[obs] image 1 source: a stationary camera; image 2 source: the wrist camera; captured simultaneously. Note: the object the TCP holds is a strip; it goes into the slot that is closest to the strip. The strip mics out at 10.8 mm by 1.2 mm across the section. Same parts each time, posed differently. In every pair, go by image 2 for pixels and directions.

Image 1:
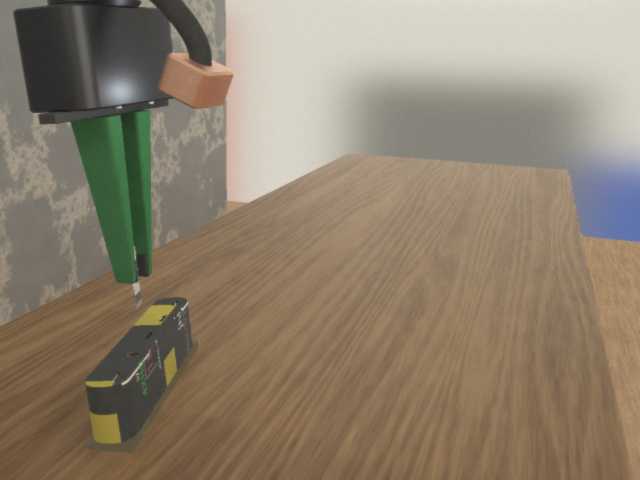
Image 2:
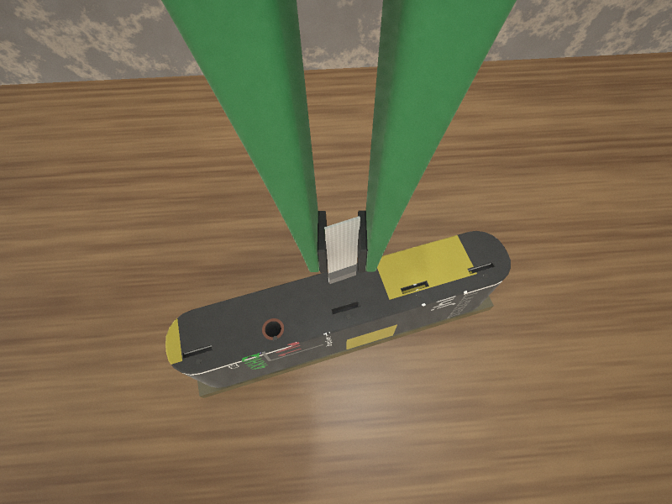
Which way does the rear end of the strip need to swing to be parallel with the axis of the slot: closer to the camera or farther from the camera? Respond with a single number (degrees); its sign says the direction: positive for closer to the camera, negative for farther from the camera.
-1
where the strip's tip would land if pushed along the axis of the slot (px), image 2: (342, 297)

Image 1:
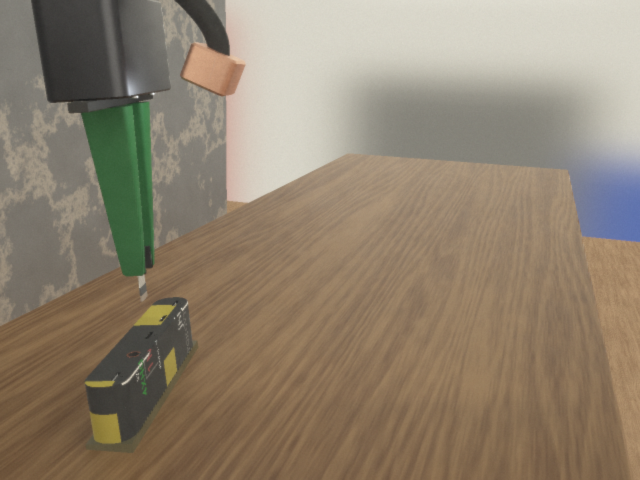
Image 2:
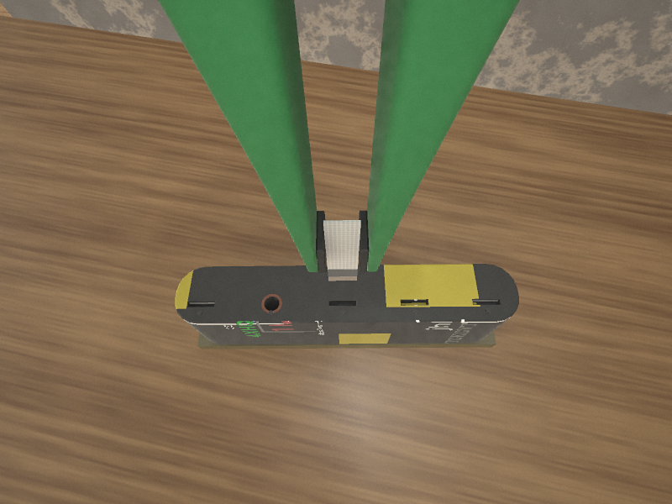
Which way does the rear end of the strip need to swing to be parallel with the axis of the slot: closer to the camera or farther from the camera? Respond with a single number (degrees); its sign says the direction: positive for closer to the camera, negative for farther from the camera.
0
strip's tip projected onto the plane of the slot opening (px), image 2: (342, 303)

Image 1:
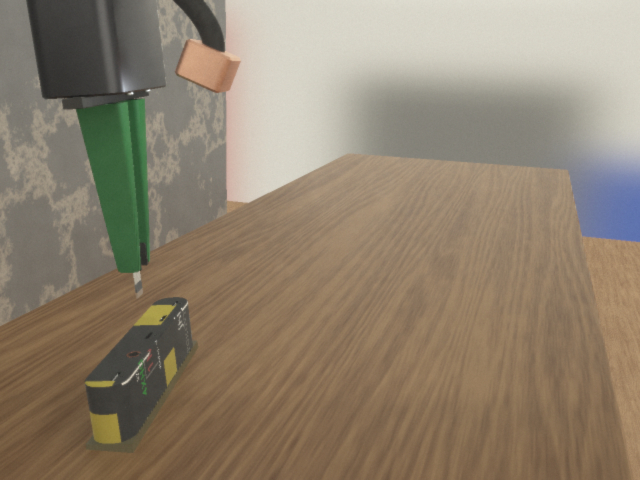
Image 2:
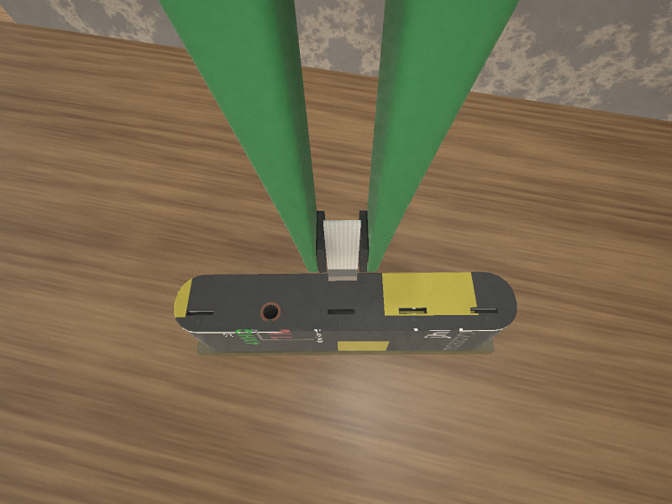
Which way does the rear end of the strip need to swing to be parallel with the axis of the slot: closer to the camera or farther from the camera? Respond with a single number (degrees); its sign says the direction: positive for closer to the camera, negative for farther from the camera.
0
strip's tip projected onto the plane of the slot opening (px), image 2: (342, 304)

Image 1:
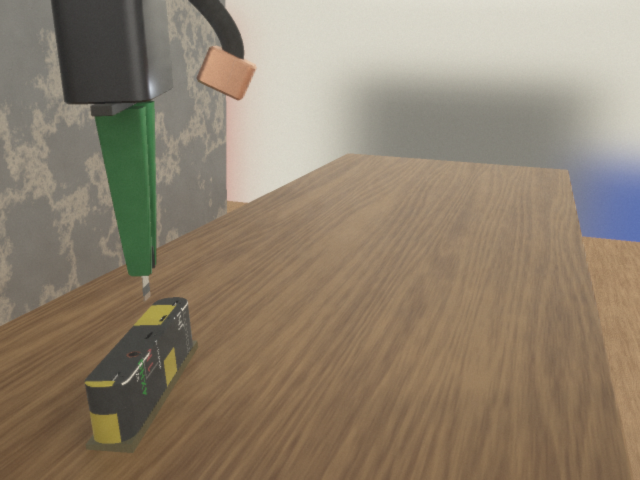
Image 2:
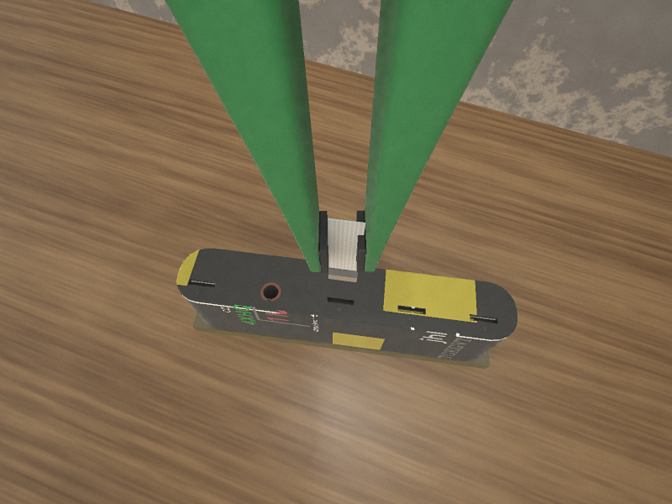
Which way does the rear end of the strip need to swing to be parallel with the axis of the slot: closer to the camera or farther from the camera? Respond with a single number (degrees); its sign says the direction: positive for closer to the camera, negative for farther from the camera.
-2
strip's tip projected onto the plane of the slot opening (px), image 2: (340, 305)

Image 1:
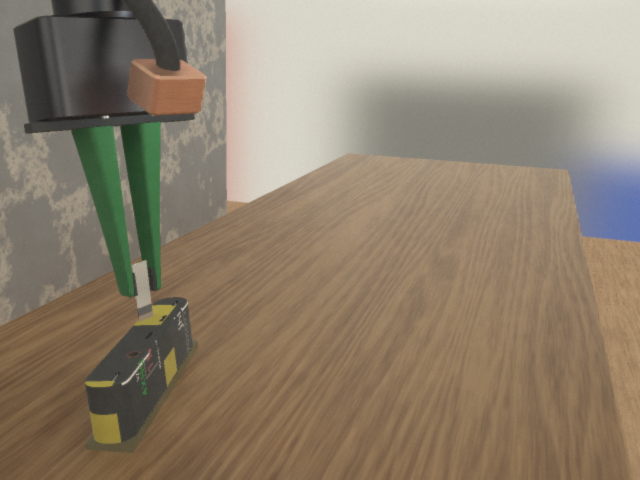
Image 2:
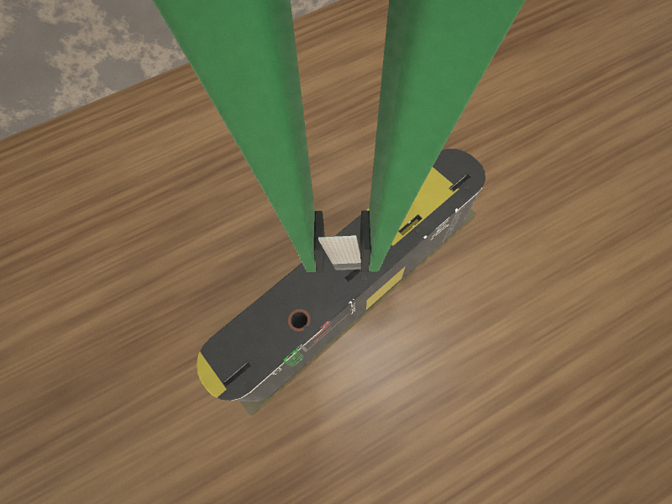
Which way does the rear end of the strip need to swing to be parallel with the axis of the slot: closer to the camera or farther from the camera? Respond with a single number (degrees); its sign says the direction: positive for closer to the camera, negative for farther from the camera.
-7
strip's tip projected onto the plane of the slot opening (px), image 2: (350, 279)

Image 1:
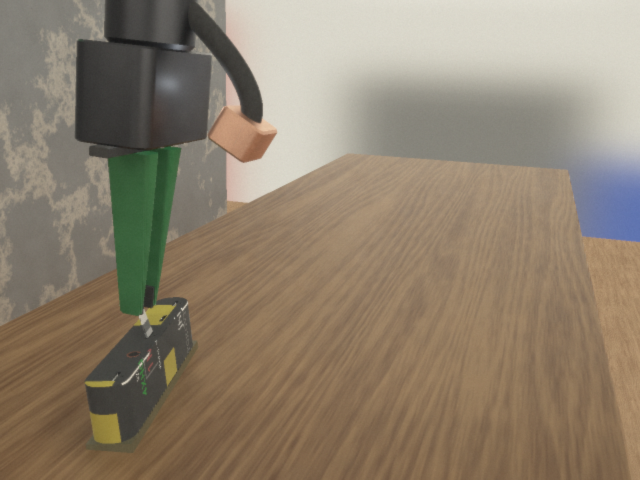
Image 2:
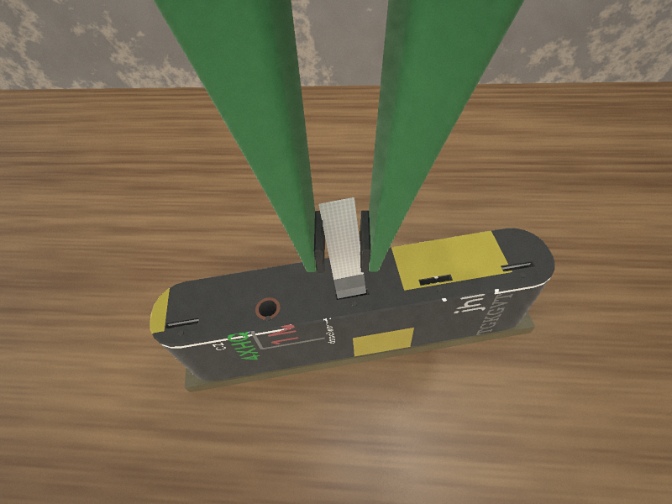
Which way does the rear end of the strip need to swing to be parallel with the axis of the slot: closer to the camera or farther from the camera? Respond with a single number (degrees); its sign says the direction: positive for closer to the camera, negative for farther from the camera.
11
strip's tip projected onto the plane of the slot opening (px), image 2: (351, 295)
